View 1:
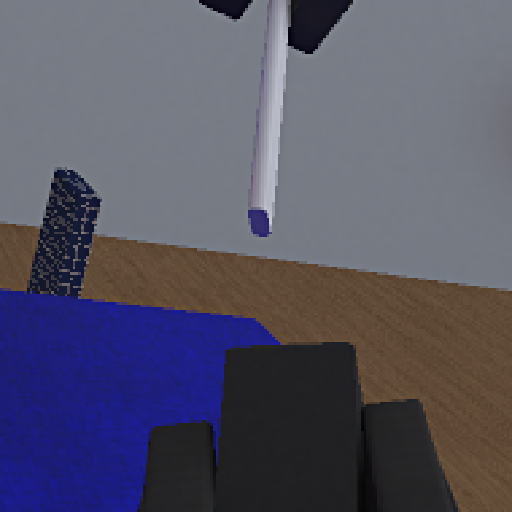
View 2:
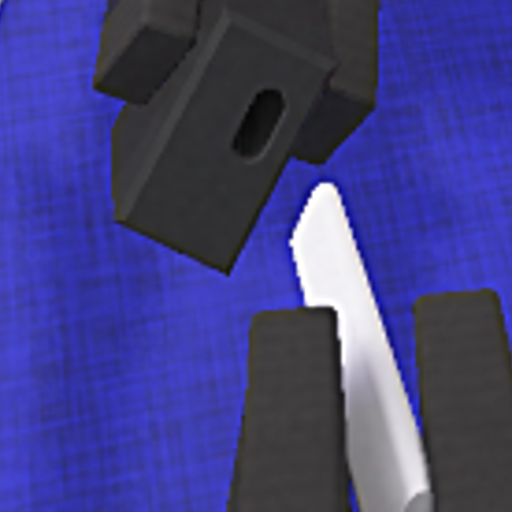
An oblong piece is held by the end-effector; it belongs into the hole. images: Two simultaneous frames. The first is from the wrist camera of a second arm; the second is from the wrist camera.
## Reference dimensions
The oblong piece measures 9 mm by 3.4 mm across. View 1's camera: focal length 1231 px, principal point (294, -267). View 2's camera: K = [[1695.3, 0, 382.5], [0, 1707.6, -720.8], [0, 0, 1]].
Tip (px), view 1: (259, 222)
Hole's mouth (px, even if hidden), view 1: (280, 383)
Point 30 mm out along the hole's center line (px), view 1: (286, 207)
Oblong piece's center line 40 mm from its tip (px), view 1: (277, 27)
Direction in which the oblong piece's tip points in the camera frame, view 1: [-0.07, 0.63, -0.77]
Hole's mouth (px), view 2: (259, 125)
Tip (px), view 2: (315, 219)
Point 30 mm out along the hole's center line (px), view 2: (282, 235)
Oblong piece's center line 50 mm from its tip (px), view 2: (376, 429)
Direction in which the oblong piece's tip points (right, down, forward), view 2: [-0.16, 0.13, 0.98]
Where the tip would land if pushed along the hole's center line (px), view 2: (292, 125)
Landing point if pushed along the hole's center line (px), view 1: (251, 378)
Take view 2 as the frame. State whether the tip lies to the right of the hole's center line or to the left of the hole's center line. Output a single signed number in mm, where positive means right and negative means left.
4.4
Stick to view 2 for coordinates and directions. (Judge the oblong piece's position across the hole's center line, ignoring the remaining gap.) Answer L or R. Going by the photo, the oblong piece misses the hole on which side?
R
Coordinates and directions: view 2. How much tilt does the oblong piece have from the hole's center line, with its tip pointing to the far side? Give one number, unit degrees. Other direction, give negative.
5
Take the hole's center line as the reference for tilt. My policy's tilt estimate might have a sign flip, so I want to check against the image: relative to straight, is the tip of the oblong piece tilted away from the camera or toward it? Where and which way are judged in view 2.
The tip is tilted away from the camera.
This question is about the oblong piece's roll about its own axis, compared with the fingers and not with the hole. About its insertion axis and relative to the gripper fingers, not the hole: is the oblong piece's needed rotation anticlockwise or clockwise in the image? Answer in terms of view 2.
anticlockwise
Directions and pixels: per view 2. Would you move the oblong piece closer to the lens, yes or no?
Yes
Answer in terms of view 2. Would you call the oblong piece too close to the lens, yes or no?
No
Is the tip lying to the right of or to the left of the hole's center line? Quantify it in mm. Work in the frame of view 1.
Left, 4.5 mm
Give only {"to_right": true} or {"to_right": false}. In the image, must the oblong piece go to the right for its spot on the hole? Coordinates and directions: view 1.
{"to_right": true}
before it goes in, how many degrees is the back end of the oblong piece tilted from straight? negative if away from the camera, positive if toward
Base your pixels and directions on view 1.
+5°
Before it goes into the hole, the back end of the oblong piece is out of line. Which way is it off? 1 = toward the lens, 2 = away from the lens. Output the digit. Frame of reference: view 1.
1
